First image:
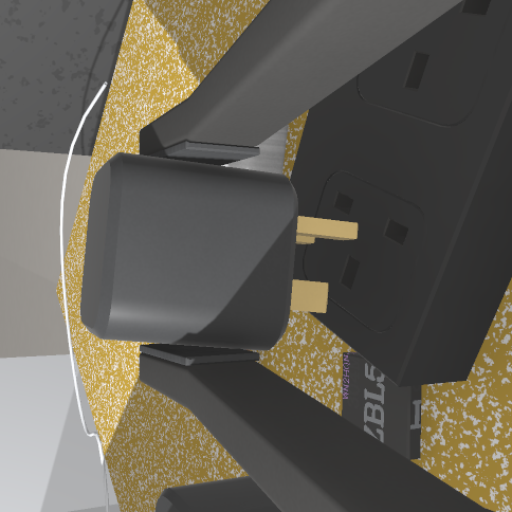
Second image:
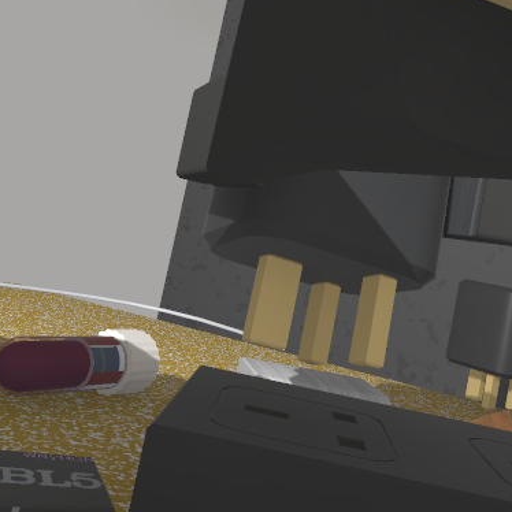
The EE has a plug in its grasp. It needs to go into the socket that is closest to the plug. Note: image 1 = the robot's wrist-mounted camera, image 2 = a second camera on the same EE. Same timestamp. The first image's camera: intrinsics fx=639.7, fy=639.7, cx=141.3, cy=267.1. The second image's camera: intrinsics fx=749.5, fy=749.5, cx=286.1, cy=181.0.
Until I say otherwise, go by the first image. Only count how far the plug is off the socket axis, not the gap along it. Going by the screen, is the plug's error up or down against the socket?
The error is down on the screen.
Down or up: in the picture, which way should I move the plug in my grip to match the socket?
up
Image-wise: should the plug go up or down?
Up
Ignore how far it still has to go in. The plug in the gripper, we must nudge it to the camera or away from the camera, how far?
Away from the camera, 3.6 mm.
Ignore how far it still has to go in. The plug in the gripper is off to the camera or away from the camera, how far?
To the camera, 3.6 mm.
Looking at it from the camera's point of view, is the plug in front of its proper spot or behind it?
front
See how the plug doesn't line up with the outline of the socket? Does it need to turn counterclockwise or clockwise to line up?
clockwise
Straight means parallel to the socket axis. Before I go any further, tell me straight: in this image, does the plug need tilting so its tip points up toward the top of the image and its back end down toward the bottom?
Yes
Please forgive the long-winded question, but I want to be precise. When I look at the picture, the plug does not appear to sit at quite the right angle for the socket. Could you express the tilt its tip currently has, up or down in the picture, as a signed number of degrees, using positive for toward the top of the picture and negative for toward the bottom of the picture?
-5.0°
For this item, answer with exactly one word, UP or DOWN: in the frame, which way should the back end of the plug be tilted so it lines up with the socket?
DOWN
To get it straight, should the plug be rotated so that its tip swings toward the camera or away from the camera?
Away from the camera
